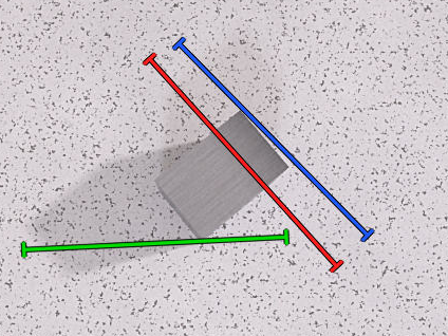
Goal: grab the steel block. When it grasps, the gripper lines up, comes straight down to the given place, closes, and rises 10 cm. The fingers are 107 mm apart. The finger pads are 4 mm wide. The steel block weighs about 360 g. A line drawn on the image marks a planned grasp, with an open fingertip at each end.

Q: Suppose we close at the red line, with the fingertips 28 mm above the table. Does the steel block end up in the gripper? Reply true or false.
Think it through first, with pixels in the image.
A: Open fingertips: (149, 58) and (336, 266)
Way in: clear.
The fingers overlap it by 15 mm from their tips.
Width at the pads: 26 mm
Once gripped, the pads press on it head-on.
Weight: about 360 g
Center of mass: (219, 180), 11 mm horizontally from the middle of where it's gripped
The pads can hold that.
Answer: true
